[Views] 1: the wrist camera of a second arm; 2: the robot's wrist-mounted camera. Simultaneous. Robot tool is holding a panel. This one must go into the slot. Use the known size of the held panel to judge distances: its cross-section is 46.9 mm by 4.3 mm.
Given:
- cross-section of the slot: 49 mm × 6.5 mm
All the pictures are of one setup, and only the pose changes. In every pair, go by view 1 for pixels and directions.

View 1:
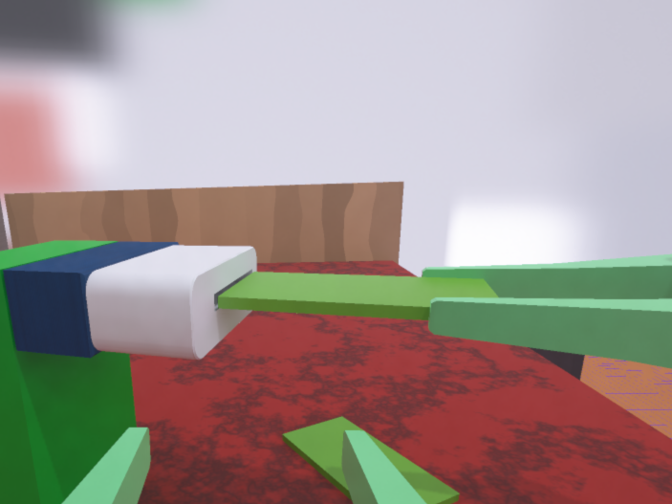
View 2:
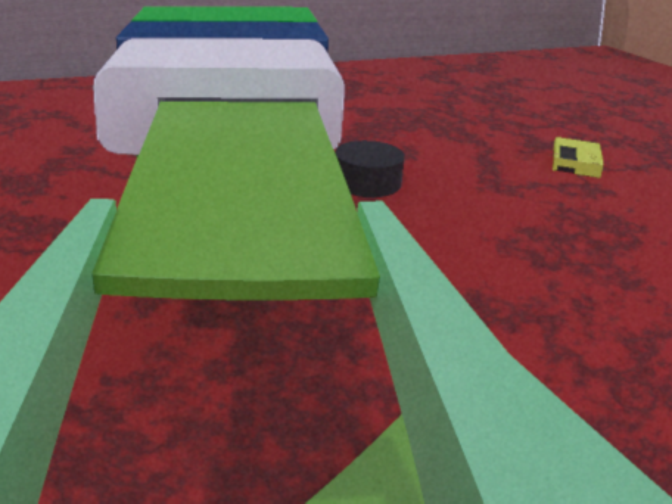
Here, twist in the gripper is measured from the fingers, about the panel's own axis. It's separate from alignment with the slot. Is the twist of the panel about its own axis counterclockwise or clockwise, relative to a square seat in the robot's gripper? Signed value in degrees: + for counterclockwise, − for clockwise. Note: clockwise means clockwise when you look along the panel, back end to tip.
0.0
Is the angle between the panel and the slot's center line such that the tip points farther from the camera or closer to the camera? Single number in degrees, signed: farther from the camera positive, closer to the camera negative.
0.0
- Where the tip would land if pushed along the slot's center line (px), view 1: [235, 287]

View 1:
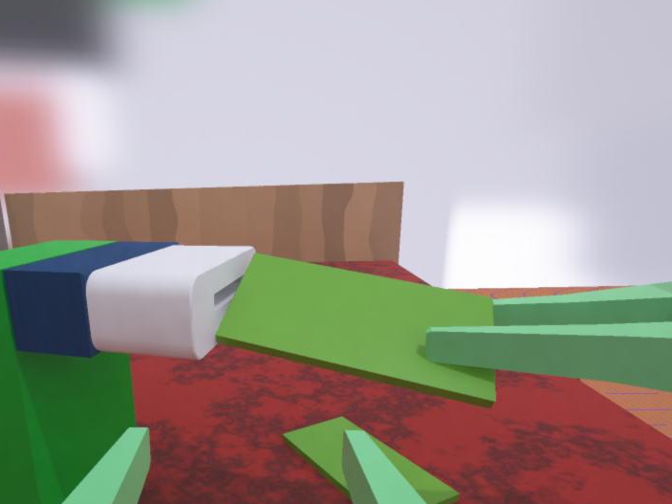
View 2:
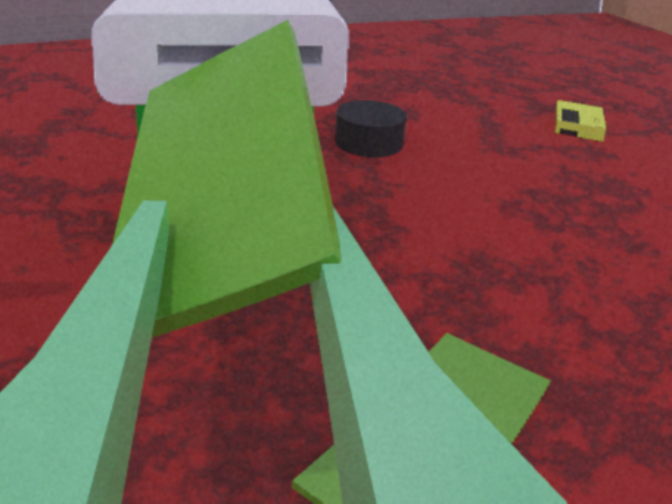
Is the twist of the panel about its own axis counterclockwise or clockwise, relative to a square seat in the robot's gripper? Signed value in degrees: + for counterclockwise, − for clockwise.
+29.7
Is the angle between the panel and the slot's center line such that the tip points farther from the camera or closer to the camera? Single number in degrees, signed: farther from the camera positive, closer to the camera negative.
-2.7
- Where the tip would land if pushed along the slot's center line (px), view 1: [231, 294]
